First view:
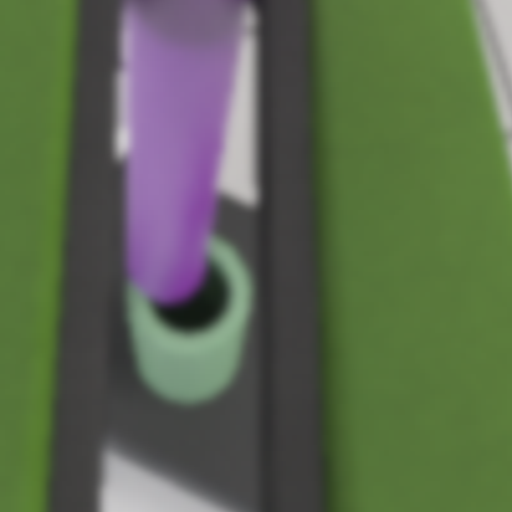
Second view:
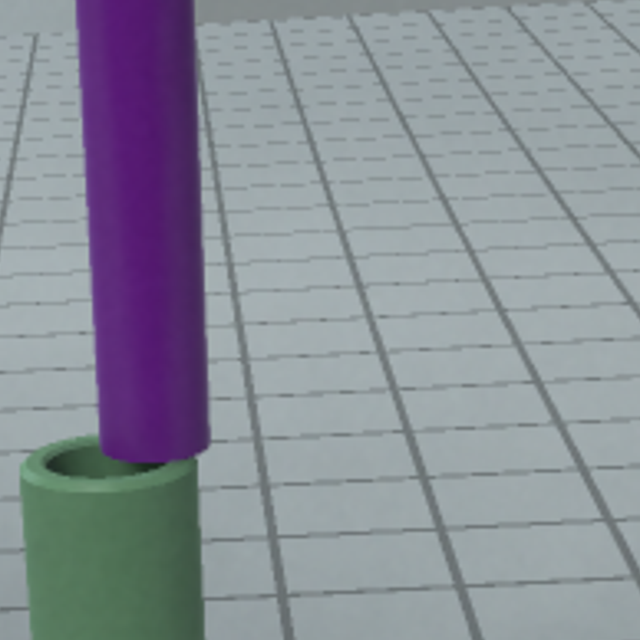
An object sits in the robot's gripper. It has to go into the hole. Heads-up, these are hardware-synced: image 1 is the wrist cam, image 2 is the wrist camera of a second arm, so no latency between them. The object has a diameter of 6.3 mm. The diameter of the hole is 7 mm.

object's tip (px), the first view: (166, 263)
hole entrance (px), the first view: (189, 291)
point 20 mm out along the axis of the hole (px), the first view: (189, 250)
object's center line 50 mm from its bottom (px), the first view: (177, 121)
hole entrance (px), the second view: (107, 457)
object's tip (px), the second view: (155, 445)
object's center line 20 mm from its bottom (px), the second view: (138, 87)
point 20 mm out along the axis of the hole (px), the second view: (86, 97)
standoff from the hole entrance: 0 mm
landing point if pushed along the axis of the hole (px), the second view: (155, 448)
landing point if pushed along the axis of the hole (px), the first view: (166, 263)
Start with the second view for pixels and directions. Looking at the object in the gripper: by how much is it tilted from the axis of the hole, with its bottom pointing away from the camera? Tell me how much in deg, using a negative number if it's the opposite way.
1
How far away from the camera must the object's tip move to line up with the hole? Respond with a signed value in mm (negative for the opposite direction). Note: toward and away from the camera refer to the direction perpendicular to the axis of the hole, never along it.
-1
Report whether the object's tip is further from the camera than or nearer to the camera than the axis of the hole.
further
